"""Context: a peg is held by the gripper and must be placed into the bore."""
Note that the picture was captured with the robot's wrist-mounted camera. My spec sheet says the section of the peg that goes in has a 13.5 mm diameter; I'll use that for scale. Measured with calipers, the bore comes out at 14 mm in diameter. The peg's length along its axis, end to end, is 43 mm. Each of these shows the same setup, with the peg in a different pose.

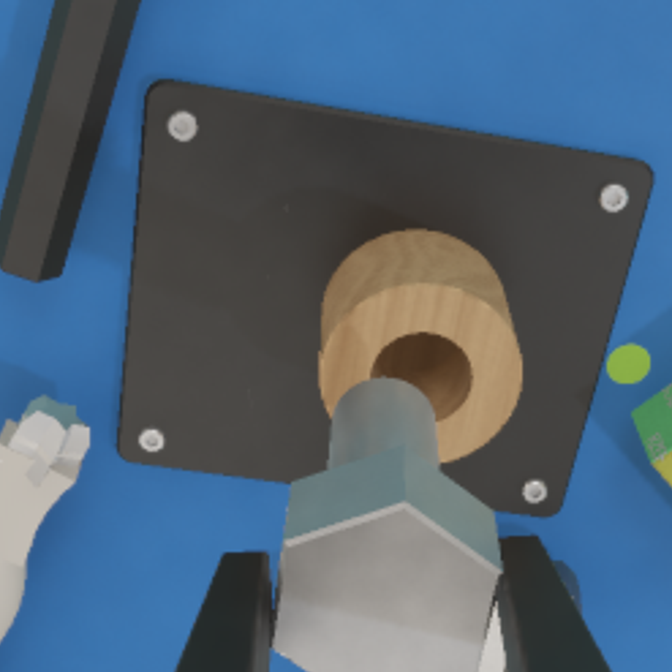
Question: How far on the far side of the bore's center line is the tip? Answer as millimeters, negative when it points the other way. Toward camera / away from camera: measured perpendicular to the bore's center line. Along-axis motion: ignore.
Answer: 0
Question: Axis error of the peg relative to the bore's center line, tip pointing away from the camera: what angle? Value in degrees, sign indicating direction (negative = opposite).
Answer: 3
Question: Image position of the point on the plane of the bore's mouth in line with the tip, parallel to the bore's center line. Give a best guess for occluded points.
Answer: (381, 385)
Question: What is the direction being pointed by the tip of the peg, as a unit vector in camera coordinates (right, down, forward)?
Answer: [-0.02, -0.47, 0.88]

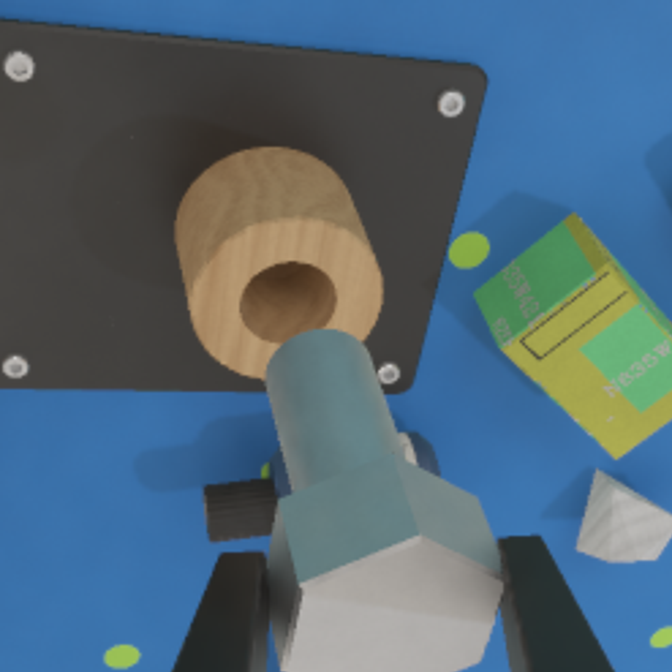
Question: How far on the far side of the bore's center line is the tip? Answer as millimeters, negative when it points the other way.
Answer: -7
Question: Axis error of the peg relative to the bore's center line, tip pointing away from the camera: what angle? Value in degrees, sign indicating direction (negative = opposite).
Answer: 0
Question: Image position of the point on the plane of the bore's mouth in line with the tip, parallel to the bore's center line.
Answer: (284, 261)
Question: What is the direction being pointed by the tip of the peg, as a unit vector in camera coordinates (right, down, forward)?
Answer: [-0.23, -0.66, 0.72]

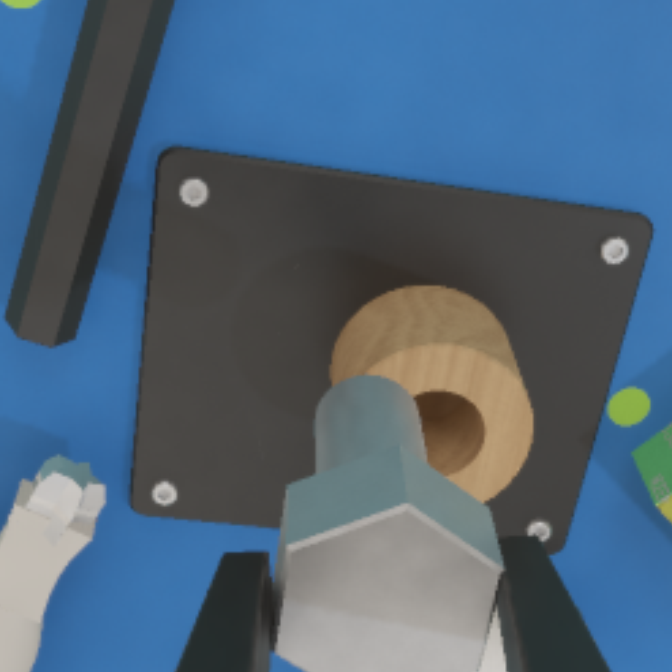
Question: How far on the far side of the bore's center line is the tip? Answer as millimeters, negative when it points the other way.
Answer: -10
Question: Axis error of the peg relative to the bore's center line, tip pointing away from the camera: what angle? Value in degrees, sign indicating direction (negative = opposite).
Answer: 3
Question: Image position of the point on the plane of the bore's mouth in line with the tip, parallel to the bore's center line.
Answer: (362, 383)
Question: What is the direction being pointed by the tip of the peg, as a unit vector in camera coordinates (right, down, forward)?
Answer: [-0.08, -0.48, 0.87]

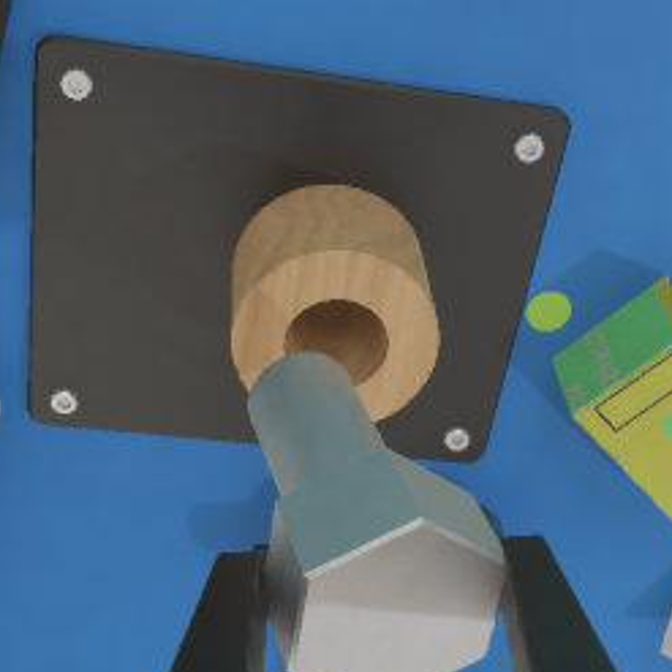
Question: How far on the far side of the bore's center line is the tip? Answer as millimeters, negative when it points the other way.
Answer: 0
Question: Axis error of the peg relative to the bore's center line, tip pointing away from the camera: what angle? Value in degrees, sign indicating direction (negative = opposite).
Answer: 0
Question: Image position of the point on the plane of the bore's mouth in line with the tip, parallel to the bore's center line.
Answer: (297, 349)
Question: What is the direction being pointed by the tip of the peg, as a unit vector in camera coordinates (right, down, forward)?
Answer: [-0.30, -0.57, 0.77]

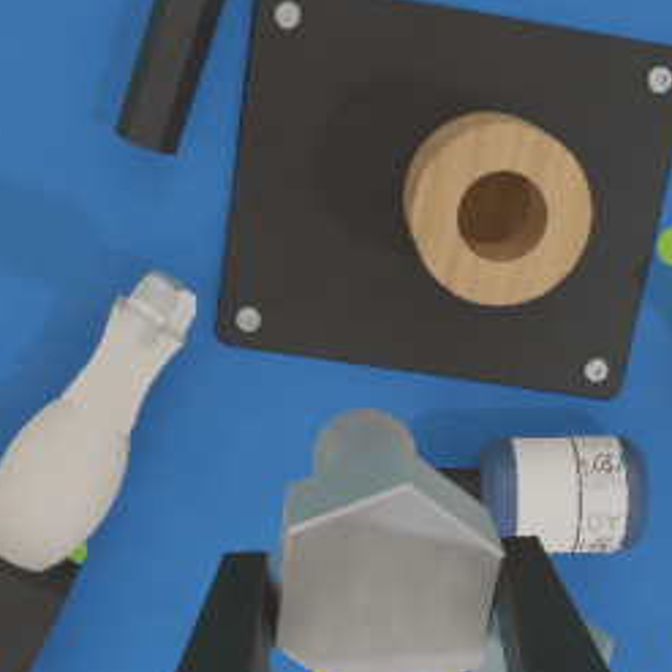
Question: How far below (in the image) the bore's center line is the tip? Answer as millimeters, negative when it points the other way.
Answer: 25
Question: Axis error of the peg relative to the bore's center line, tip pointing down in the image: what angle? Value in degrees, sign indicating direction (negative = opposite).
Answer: 0
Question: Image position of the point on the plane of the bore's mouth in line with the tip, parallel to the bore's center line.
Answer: (355, 375)
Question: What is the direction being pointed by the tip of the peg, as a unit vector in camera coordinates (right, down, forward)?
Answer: [-0.09, -0.35, 0.93]

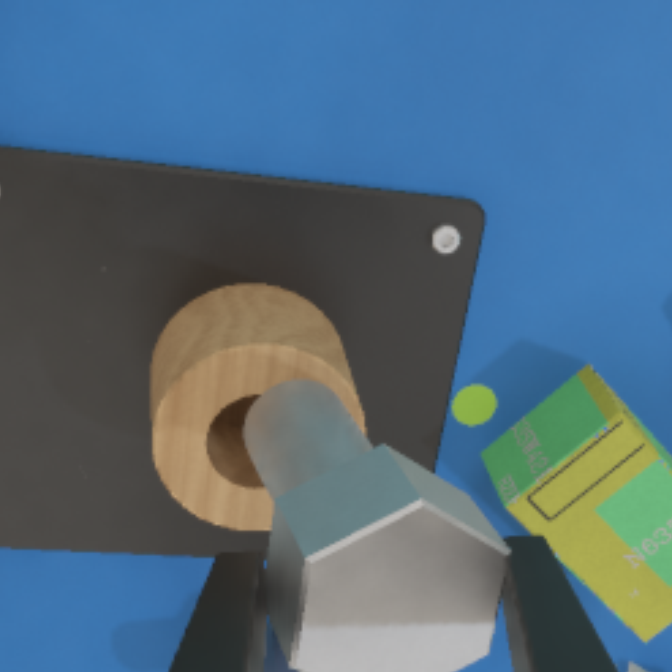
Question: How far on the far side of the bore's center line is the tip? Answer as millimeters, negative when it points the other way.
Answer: -3
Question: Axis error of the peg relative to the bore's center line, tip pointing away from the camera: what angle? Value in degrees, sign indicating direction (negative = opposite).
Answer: 0
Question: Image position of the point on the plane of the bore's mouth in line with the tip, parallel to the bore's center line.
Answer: (293, 418)
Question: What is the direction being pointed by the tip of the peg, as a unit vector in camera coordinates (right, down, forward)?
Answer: [-0.33, -0.46, 0.83]

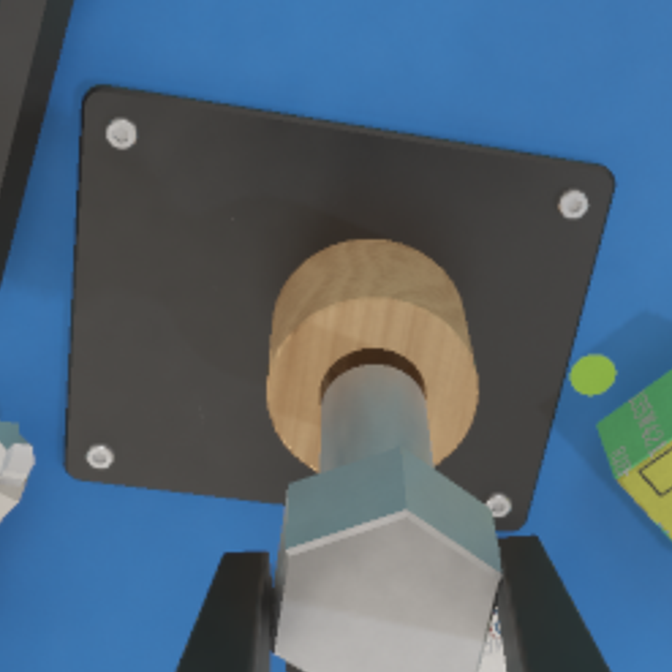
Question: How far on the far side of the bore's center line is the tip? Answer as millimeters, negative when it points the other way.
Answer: 0
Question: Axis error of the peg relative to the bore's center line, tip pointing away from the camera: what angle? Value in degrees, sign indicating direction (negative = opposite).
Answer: 0
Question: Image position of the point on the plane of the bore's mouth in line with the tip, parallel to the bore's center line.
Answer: (372, 396)
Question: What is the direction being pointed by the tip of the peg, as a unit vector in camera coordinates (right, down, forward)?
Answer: [-0.05, -0.52, 0.85]
